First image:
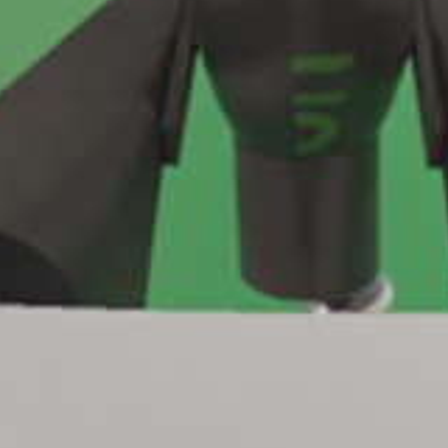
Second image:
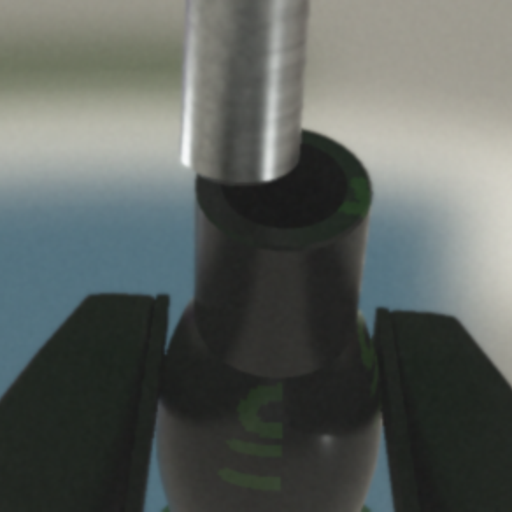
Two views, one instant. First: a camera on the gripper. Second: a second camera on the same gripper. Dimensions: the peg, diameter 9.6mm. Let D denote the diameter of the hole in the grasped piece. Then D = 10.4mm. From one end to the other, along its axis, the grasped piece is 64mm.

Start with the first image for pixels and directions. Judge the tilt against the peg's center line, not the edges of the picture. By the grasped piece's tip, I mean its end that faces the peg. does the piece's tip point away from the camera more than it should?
no

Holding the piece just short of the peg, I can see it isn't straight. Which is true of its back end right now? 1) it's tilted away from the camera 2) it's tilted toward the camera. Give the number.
1

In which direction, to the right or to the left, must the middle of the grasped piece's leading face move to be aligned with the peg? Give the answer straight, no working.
Right

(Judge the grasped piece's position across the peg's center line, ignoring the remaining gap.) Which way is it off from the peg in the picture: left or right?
Left

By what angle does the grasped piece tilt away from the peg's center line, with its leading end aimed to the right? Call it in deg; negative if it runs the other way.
1

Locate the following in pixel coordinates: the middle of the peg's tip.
[346, 285]

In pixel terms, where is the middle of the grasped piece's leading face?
[309, 270]

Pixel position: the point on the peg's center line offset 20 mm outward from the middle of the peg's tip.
[348, 126]

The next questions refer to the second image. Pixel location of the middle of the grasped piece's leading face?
[284, 182]

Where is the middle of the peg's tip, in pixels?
[239, 161]

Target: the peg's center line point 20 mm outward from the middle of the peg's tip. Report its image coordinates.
[227, 366]

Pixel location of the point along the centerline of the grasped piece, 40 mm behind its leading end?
[264, 473]

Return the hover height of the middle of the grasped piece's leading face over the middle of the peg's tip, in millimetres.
1.8 mm

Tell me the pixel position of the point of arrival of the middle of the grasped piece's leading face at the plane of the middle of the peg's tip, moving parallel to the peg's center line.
[285, 162]

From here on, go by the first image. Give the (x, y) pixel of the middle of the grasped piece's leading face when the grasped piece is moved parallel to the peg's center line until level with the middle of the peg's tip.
[309, 283]
